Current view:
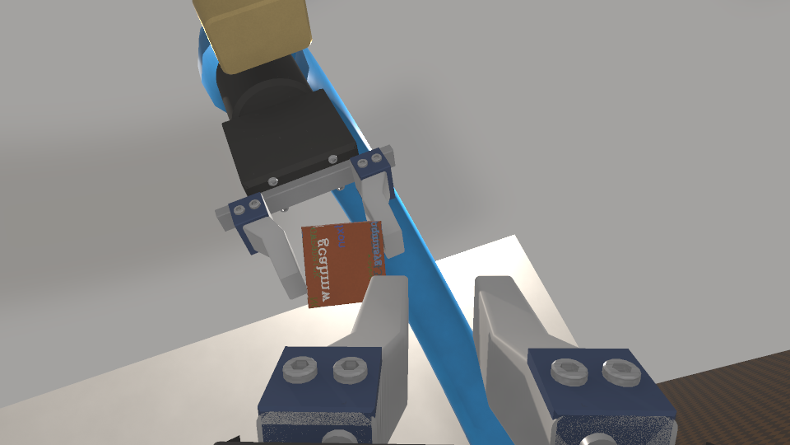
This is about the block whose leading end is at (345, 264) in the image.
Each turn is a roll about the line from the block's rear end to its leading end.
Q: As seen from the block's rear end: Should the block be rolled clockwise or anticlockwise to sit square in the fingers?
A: clockwise

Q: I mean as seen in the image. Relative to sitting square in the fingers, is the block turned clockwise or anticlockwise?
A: clockwise

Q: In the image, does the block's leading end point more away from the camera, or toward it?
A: toward

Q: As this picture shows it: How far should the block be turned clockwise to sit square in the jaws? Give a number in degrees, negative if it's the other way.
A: -17

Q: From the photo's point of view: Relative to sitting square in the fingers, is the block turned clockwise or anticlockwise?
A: clockwise
